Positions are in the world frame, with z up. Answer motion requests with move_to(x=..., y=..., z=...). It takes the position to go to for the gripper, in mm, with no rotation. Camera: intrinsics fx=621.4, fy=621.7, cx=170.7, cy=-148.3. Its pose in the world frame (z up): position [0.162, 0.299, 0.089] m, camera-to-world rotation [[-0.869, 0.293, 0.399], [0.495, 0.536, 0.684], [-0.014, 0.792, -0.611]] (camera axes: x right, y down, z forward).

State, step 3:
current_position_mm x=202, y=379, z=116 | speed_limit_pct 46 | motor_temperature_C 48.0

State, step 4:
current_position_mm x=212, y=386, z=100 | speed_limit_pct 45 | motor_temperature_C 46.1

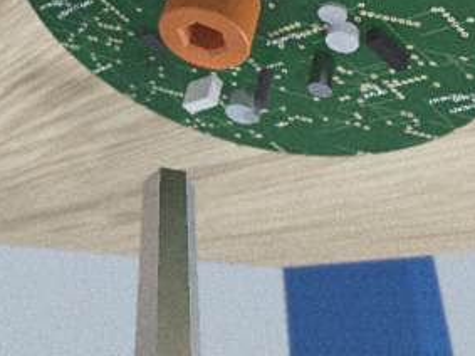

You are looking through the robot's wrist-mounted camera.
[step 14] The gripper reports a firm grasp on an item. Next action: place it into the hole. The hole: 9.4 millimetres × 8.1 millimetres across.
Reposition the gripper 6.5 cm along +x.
move_to(x=277, y=386, z=100)
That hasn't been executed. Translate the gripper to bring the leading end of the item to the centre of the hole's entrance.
move_to(x=208, y=393, z=73)
